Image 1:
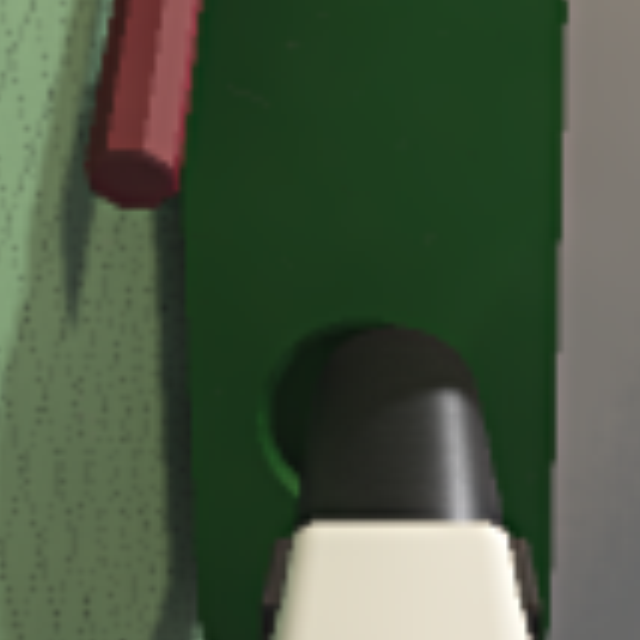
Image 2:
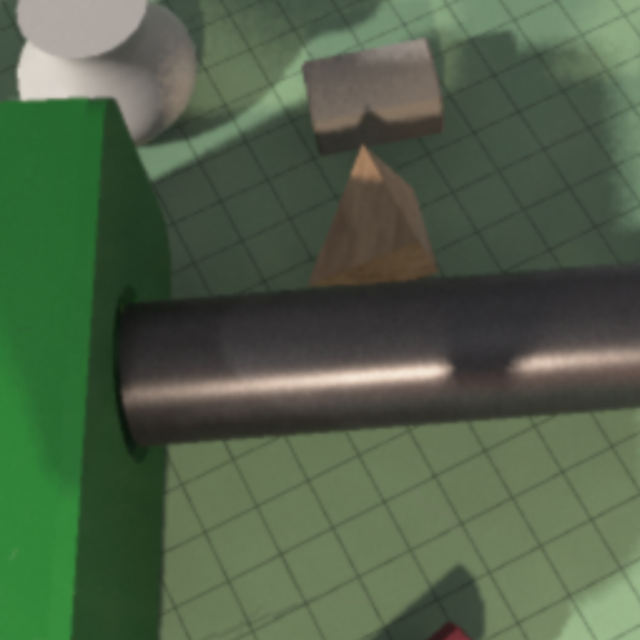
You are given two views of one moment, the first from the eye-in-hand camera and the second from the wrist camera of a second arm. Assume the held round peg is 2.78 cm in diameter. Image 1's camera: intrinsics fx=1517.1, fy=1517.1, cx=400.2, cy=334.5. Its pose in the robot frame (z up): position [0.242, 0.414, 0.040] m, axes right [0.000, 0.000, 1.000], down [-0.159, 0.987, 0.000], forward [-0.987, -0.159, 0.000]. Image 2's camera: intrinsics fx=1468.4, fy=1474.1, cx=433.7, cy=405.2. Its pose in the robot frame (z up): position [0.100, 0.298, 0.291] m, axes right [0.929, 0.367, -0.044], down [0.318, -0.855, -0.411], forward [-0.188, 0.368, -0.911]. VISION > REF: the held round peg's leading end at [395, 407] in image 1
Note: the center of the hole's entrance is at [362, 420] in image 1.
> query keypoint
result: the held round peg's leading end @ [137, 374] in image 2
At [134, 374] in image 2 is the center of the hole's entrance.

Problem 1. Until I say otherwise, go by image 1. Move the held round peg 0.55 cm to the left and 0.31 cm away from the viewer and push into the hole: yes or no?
Yes. It's already straight, so go ahead.
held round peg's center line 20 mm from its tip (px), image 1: [396, 449]
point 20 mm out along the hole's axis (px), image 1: [358, 460]
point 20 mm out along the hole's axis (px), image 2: [235, 369]
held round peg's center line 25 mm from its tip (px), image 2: [266, 364]
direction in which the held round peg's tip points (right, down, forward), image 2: [-1.00, 0.08, 0.02]
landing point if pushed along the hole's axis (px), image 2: [127, 375]
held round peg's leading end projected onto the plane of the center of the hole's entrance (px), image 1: [395, 404]
